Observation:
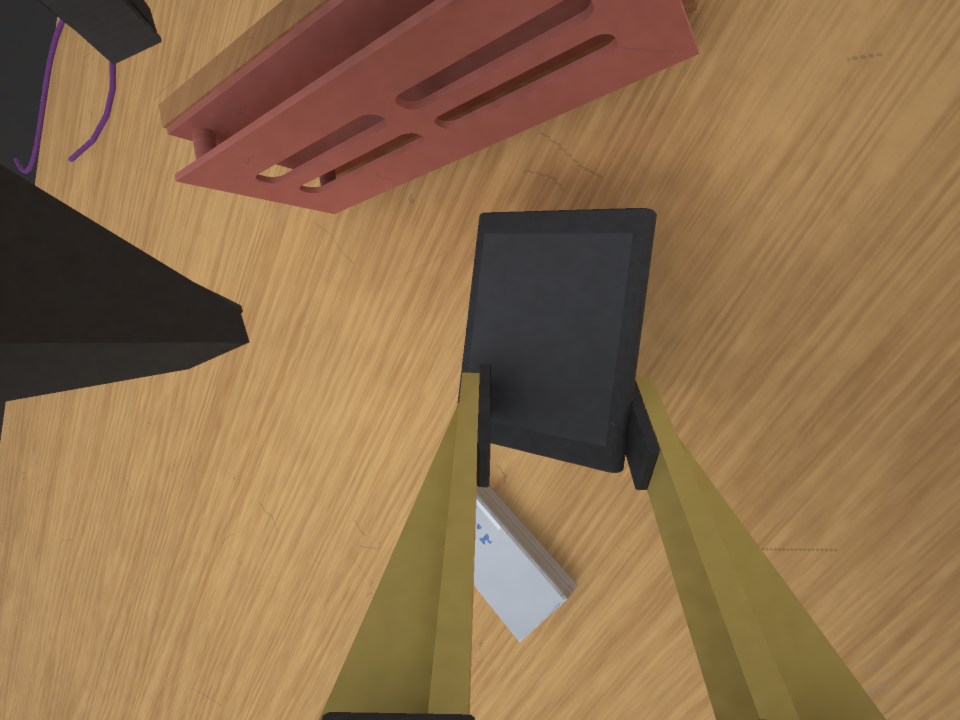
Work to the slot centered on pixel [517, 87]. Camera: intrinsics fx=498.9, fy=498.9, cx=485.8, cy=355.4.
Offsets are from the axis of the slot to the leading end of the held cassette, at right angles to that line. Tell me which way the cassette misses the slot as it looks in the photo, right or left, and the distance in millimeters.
Right, 4.4 millimeters
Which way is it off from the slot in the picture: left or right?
Right
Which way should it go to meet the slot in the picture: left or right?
Left
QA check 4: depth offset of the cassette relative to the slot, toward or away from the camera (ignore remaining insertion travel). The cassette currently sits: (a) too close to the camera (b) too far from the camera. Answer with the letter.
b
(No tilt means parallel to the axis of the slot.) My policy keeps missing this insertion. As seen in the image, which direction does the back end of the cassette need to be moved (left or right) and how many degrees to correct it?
Right, 17 degrees
